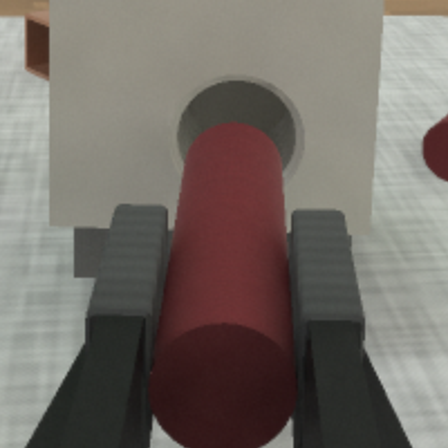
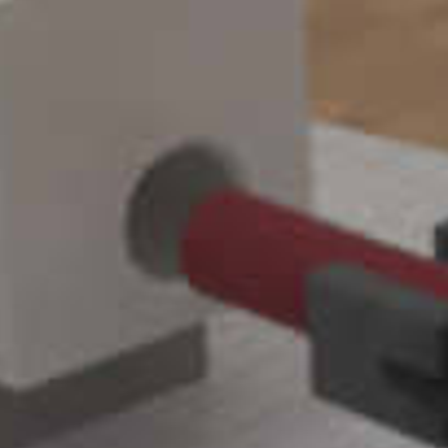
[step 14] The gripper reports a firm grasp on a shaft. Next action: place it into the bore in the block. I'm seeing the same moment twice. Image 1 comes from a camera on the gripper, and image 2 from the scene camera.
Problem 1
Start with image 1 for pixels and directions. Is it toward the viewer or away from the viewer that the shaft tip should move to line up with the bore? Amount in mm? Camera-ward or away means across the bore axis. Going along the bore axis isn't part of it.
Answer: Toward, 1.8 mm

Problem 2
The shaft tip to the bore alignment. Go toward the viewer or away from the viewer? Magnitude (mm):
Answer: Toward, 1.8 mm

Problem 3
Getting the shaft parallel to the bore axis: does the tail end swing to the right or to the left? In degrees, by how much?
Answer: 0 degrees
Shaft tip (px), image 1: (233, 168)
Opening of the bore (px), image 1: (236, 140)
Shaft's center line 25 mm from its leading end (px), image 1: (230, 236)
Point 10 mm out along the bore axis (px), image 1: (235, 162)
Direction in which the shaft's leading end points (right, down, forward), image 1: [-0.01, -0.20, 0.98]
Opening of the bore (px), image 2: (187, 216)
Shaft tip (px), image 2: (222, 242)
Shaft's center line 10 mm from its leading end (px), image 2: (267, 259)
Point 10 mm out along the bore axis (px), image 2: (231, 233)
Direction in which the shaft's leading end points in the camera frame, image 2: [-0.66, -0.22, 0.72]
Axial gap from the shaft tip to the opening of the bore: 8.3 mm
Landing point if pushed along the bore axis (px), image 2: (186, 229)
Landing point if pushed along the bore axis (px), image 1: (233, 150)

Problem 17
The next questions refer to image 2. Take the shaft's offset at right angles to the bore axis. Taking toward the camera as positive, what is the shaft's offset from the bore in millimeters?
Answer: -0.6 mm

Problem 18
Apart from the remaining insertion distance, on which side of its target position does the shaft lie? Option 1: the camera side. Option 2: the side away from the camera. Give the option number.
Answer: 2

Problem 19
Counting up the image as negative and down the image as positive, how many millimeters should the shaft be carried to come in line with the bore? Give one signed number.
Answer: -1.8 mm
